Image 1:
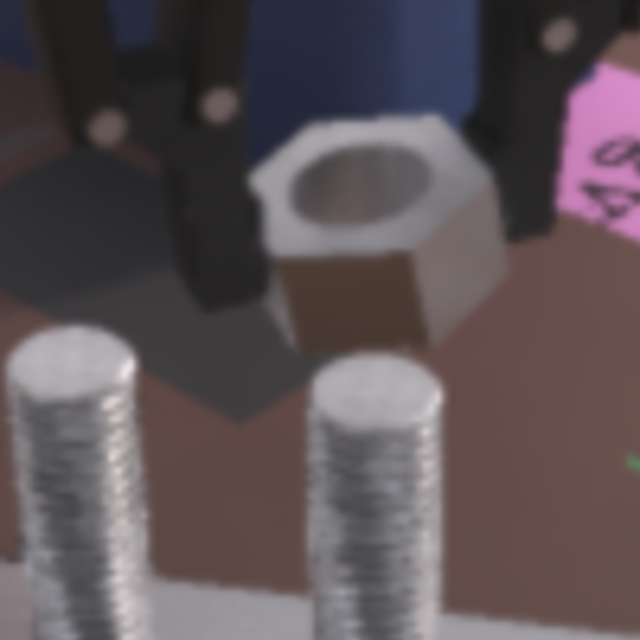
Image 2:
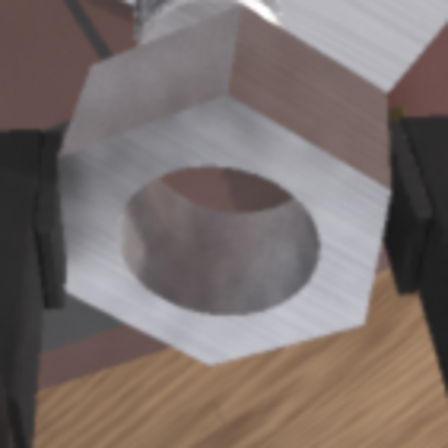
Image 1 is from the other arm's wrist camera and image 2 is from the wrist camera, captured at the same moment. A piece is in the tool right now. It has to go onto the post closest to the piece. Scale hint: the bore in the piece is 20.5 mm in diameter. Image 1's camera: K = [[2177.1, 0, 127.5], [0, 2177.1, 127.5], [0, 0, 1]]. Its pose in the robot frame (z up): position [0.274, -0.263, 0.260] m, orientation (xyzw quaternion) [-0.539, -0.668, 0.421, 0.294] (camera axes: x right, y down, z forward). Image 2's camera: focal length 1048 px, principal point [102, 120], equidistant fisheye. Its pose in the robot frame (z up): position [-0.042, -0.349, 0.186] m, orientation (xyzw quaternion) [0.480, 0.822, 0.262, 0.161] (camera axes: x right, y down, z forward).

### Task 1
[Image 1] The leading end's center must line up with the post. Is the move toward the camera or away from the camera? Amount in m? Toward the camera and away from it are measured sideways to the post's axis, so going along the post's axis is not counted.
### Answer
0.001 m toward
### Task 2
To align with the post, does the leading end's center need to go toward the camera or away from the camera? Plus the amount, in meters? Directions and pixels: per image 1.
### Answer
0.001 m toward
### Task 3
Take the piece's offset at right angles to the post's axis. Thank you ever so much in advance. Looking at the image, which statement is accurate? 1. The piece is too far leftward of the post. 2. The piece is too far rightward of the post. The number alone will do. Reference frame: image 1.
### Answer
2
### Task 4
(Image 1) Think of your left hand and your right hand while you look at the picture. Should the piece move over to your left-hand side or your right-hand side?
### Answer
It should move over to the left-hand side.
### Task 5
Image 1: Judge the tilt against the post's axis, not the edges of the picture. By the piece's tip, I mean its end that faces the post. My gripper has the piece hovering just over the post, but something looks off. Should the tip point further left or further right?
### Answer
Further left.
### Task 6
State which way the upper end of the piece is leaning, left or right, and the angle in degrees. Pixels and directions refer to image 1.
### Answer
Left, 9 degrees
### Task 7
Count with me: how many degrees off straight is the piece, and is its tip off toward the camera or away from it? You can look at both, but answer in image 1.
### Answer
4 degrees, away from the camera.
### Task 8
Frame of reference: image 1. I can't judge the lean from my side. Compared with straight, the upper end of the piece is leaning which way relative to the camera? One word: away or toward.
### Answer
toward
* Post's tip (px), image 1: [374, 390]
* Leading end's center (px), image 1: [380, 281]
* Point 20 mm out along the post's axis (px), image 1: [373, 274]
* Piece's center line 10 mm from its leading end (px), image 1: [367, 224]
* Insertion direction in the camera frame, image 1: [0.06, 0.88, 0.47]
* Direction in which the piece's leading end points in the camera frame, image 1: [0.23, 0.83, 0.51]
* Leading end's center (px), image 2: [234, 144]
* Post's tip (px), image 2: [212, 59]
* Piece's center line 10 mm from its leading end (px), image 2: [225, 201]
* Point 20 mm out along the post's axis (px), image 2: [225, 155]
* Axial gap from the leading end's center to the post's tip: 0.018 m
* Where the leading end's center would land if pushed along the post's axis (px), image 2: [221, 58]
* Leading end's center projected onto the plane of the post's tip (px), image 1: [380, 387]
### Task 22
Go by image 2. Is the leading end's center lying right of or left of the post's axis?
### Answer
Right
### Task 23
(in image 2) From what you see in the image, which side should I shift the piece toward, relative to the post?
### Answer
The left
